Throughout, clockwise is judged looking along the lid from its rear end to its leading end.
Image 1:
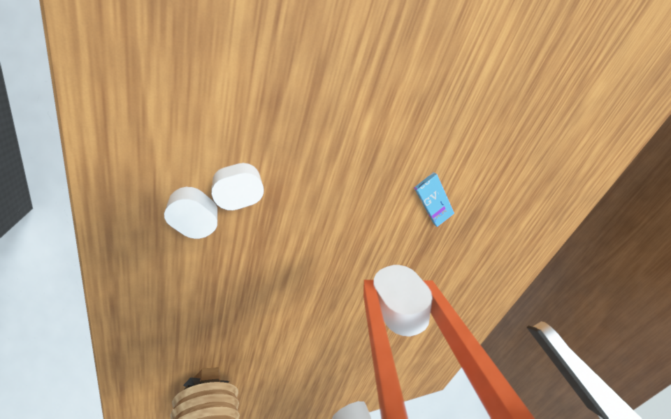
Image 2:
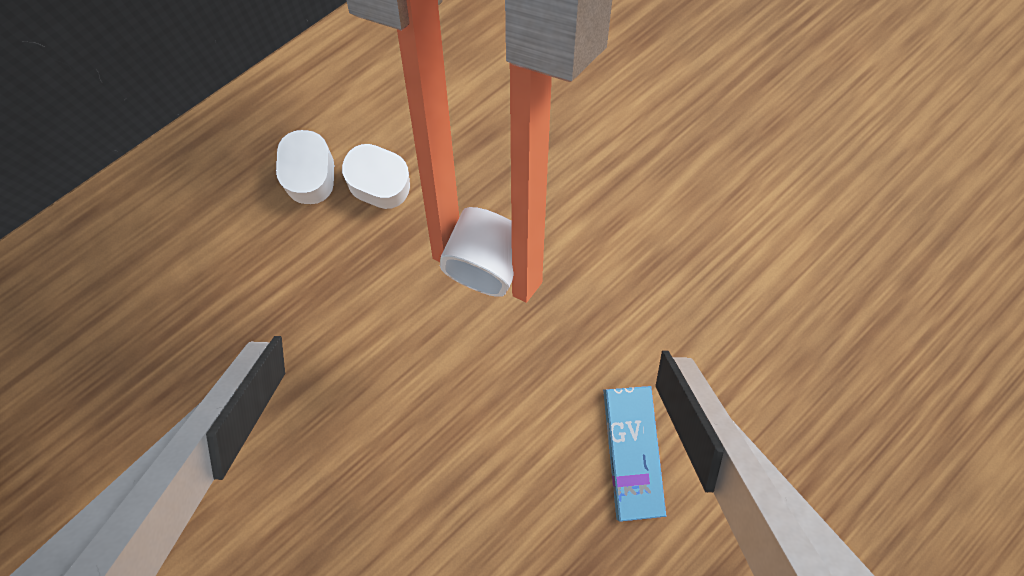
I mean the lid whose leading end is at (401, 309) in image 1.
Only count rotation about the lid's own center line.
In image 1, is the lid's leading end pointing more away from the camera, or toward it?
away
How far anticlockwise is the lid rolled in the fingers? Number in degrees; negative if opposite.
21.5
